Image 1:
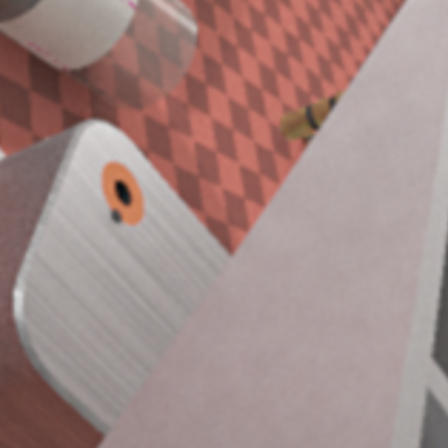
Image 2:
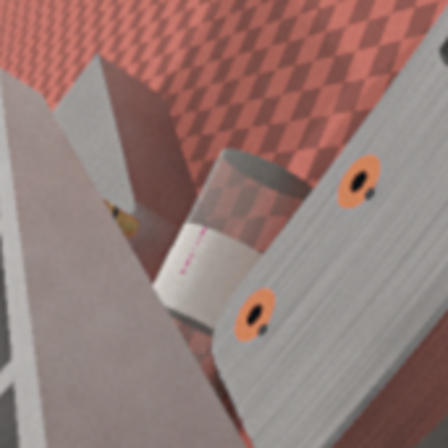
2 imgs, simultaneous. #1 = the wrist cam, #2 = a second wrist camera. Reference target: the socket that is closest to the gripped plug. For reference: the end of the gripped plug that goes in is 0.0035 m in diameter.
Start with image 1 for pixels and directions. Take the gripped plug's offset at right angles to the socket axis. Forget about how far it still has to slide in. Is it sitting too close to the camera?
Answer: No

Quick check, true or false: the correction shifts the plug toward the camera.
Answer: True
